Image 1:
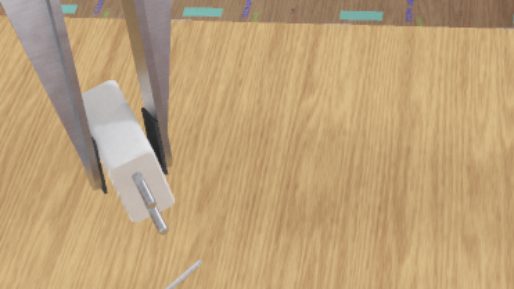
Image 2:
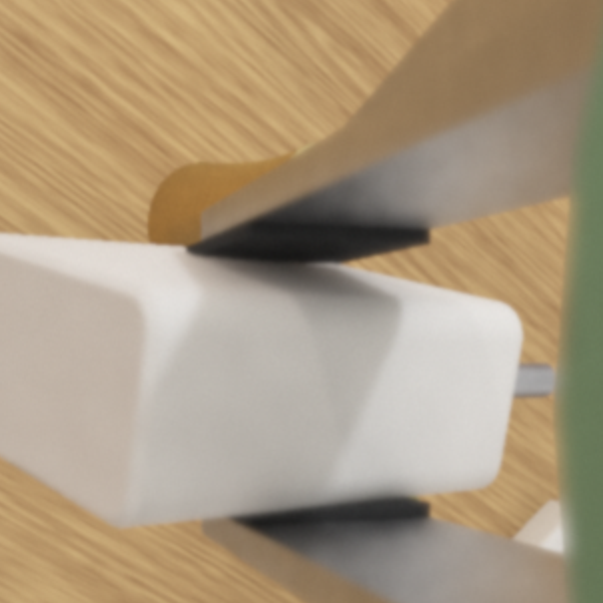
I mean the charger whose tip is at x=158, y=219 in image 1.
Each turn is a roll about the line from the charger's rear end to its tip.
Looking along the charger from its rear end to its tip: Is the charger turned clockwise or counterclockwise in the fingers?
Clockwise
